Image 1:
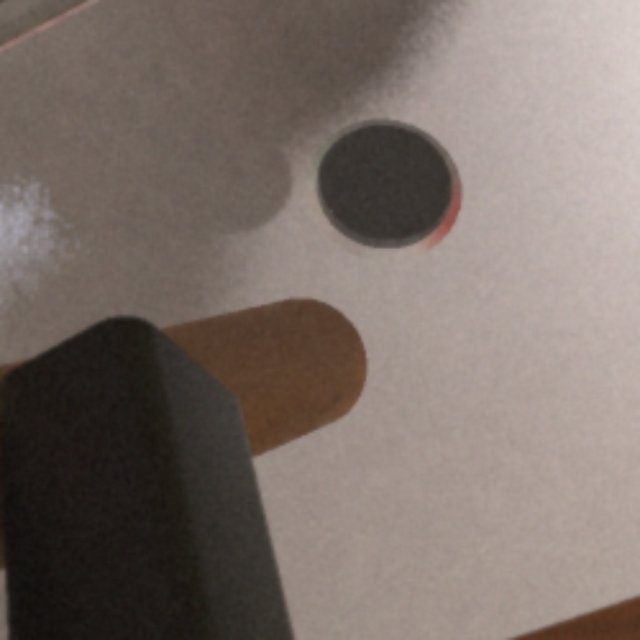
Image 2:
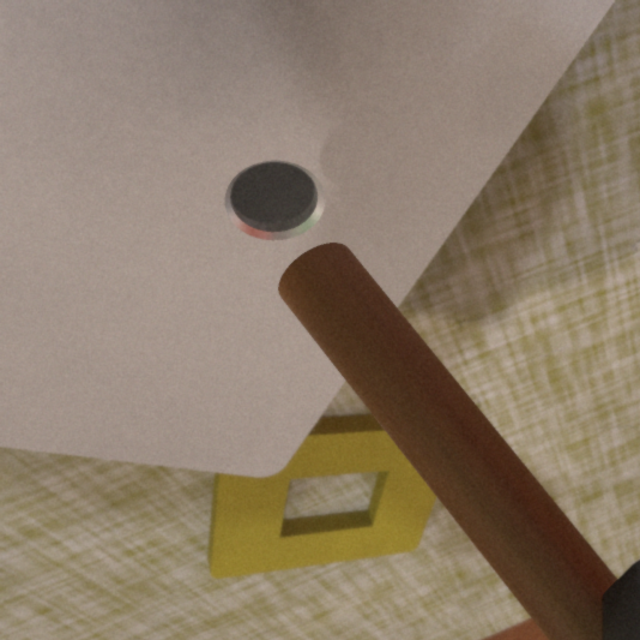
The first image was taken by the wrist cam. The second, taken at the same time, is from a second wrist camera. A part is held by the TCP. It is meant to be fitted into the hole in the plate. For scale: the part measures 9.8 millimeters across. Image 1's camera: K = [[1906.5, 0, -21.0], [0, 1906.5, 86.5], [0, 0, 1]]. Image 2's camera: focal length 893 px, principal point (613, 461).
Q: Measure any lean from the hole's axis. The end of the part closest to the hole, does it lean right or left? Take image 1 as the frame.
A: It leans right.

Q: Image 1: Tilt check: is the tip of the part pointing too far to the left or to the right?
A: right

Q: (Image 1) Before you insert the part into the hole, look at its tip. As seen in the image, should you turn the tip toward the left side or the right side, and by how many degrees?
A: The left side, 15 degrees

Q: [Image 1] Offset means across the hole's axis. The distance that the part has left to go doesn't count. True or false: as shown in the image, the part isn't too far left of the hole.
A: False

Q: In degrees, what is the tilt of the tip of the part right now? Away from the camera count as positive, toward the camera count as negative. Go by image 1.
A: +18°

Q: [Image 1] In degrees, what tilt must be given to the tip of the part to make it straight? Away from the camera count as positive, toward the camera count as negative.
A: -18°

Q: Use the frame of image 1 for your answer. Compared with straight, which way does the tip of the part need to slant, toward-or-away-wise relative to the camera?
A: Toward the camera

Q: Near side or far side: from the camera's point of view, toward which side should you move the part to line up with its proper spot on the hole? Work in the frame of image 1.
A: Near side

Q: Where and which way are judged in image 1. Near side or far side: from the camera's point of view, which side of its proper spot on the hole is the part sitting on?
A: Far side
